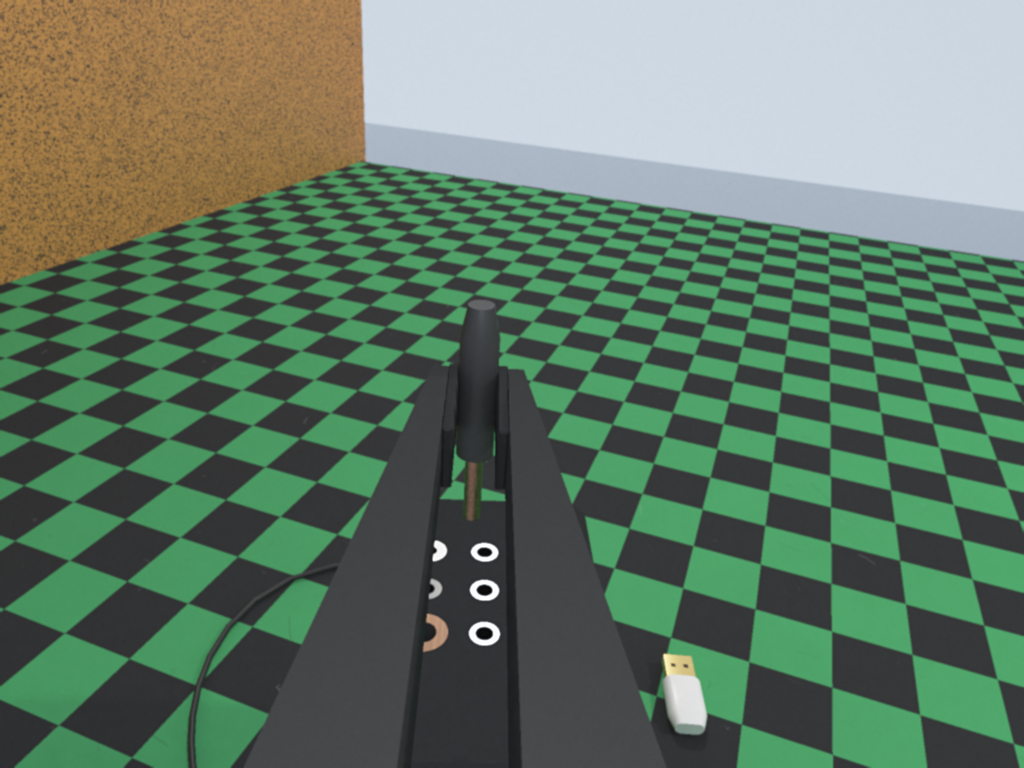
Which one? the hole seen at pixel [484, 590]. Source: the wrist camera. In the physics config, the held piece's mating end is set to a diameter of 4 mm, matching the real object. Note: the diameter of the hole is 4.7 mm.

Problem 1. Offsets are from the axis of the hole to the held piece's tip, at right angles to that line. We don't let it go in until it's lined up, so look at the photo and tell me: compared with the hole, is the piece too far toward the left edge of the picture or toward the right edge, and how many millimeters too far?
Toward the left edge, 4.2 mm
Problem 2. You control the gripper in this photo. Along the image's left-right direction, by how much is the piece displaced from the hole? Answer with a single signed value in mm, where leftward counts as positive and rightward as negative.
+4.2 mm
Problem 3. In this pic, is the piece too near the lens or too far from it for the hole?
Too near
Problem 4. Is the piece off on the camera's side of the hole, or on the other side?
the camera's side
